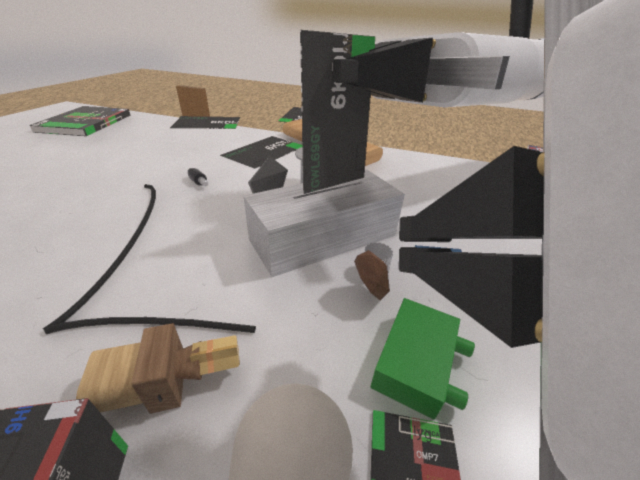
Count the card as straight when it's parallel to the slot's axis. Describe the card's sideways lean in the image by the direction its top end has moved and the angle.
Left, 2.3°
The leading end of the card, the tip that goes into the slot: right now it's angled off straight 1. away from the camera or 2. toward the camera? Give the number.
2
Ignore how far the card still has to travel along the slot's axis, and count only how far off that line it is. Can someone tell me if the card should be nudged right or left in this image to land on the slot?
It should be nudged left.
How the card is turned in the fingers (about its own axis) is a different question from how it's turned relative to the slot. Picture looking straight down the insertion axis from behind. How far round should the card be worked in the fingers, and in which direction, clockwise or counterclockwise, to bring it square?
9.4° clockwise
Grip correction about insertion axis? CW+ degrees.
+9.4°
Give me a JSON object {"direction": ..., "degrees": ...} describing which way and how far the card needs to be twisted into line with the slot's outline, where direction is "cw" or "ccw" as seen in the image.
{"direction": "cw", "degrees": 9.4}
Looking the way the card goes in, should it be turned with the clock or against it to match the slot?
With it
